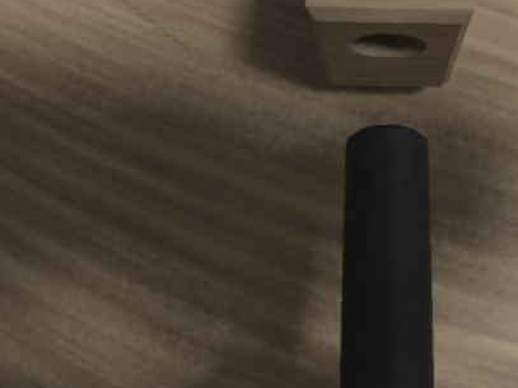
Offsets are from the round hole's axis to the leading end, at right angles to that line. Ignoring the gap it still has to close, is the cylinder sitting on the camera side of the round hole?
Yes
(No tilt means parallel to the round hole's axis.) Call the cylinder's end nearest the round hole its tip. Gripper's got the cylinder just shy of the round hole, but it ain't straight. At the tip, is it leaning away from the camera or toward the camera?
Away
